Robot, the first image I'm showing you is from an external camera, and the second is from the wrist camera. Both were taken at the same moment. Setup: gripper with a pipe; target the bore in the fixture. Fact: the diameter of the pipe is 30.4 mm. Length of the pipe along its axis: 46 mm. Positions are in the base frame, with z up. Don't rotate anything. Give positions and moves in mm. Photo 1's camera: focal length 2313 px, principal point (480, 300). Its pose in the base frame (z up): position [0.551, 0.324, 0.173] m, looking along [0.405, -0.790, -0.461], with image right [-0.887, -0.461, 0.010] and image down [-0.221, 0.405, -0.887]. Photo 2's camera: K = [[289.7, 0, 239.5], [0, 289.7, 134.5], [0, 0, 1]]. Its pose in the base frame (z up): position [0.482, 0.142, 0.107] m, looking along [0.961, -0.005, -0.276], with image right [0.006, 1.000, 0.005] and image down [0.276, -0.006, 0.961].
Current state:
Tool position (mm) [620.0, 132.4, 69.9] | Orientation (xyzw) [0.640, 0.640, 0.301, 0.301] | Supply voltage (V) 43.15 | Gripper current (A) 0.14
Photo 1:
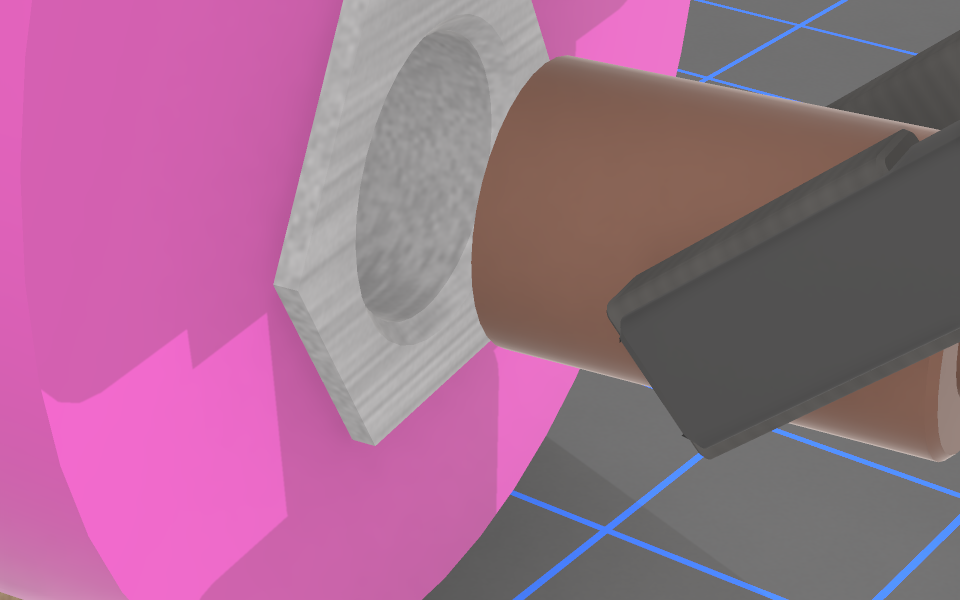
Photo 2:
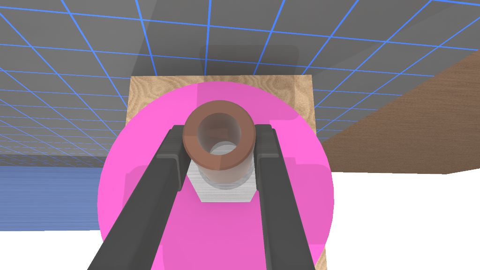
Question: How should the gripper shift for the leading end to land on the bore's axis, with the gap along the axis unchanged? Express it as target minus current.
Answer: [0.0, 0.0, -0.1]
